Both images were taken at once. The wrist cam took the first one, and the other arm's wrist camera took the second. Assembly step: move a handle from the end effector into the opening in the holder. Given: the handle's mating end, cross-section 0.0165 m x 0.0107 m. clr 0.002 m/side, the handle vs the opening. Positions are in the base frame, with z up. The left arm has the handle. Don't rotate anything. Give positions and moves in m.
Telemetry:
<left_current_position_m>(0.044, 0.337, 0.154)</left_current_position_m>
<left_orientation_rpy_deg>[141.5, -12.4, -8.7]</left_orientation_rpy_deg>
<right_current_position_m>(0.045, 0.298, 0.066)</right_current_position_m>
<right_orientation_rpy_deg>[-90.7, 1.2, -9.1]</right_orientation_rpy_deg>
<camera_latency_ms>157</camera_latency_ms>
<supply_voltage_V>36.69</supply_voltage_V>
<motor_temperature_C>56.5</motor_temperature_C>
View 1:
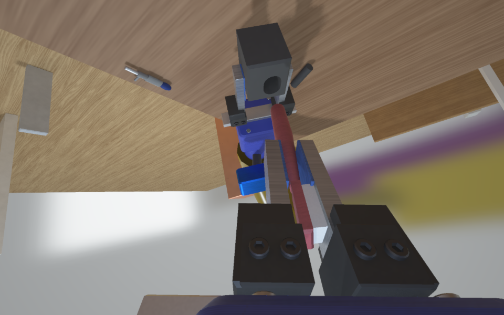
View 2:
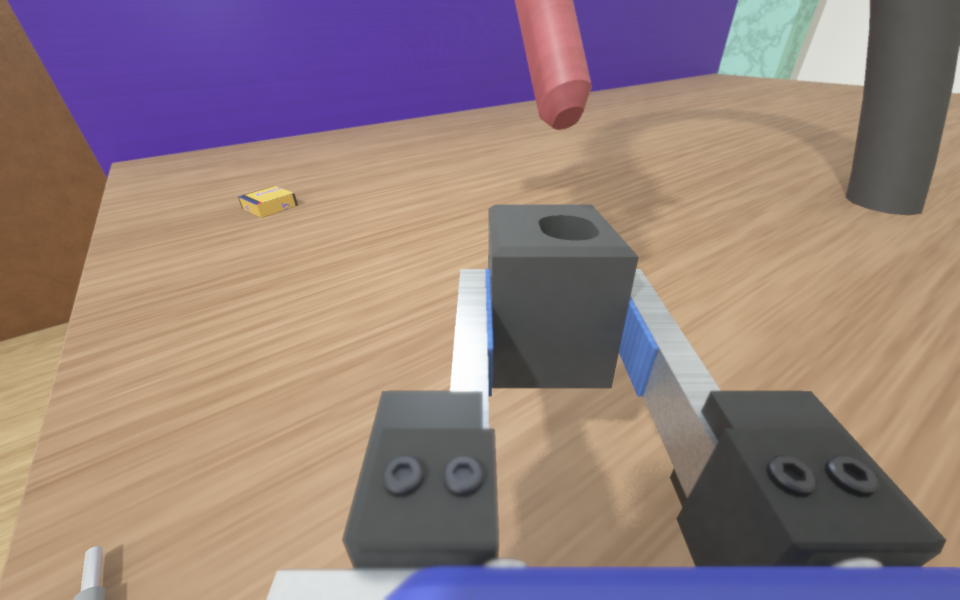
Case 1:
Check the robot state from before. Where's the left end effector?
(0.044, 0.337, 0.154)
